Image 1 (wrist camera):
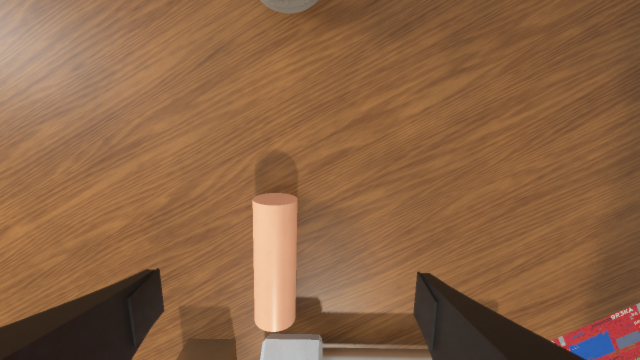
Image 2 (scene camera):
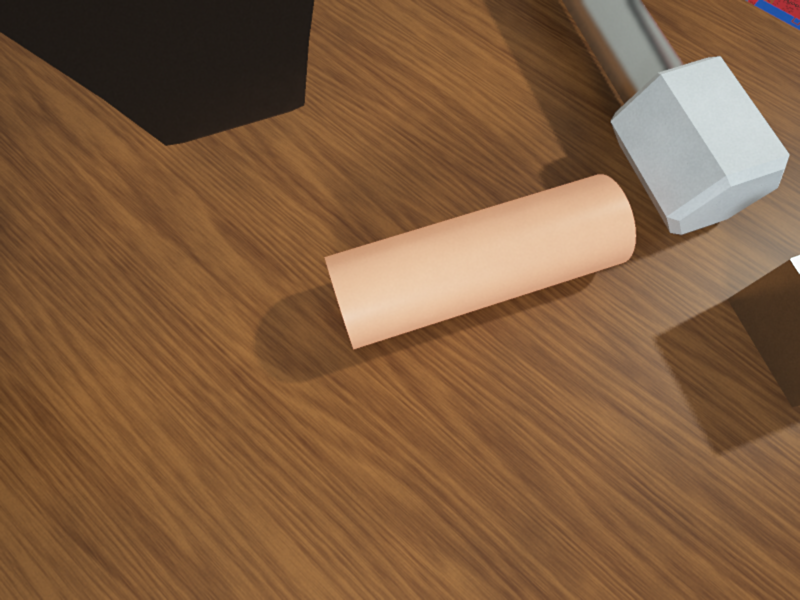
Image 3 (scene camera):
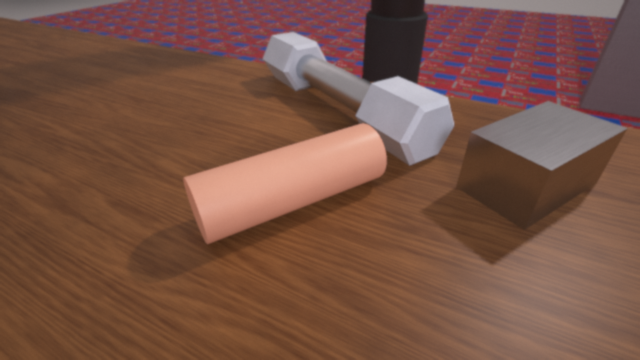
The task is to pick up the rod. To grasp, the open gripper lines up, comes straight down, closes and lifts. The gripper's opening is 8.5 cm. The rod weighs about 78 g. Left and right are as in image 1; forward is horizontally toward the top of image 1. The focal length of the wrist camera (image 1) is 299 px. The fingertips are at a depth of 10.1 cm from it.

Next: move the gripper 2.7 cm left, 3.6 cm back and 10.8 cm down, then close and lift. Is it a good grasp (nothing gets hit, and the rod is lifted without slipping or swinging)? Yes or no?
No

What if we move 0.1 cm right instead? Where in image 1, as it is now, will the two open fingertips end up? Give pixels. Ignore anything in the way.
(163, 289) and (416, 293)

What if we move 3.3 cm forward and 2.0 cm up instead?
(105, 215) and (448, 220)
